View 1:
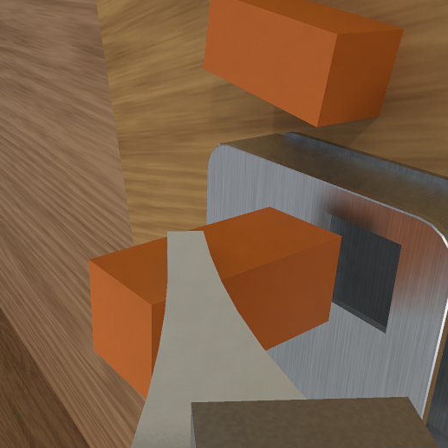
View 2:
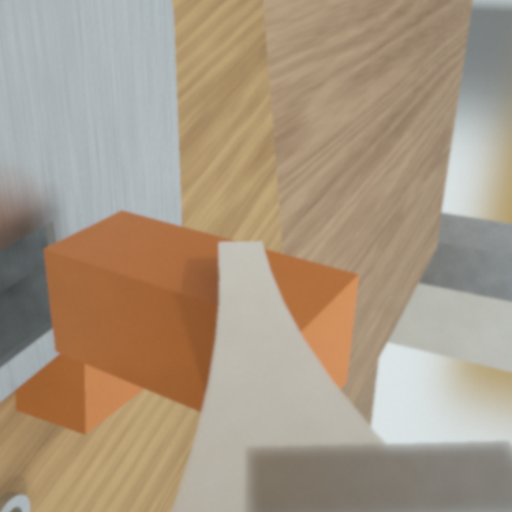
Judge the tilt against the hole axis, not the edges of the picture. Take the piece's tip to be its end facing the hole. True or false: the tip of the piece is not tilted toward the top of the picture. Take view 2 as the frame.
False
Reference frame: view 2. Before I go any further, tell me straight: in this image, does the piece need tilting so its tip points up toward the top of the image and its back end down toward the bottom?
No
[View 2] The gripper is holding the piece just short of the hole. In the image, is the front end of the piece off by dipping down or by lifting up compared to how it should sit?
up
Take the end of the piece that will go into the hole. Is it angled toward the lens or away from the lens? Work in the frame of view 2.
Away from the lens
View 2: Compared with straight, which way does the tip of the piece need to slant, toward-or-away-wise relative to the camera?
Toward the camera
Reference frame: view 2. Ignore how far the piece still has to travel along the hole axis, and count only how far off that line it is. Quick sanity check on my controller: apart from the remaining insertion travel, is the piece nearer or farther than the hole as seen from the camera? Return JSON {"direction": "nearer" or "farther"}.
{"direction": "farther"}
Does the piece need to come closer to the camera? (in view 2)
Yes.
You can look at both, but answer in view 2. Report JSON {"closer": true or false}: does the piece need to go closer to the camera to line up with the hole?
{"closer": true}
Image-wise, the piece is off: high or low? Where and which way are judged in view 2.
High
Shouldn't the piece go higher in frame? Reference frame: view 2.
No
